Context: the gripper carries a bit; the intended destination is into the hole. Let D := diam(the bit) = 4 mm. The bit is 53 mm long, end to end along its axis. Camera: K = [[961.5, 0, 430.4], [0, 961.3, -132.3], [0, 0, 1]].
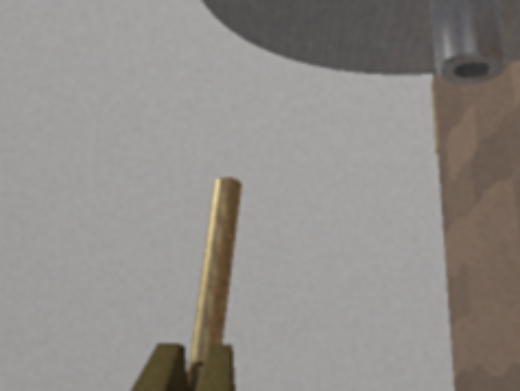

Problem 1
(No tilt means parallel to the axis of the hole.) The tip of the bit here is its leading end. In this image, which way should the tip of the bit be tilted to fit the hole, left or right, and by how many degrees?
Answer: Left, 5 degrees

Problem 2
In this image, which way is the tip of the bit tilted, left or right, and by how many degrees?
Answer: Right, 5 degrees

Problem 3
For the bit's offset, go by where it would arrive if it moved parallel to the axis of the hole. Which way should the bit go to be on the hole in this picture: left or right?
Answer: right

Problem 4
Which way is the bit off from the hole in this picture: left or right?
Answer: left

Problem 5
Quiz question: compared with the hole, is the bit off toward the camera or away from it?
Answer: Away from it
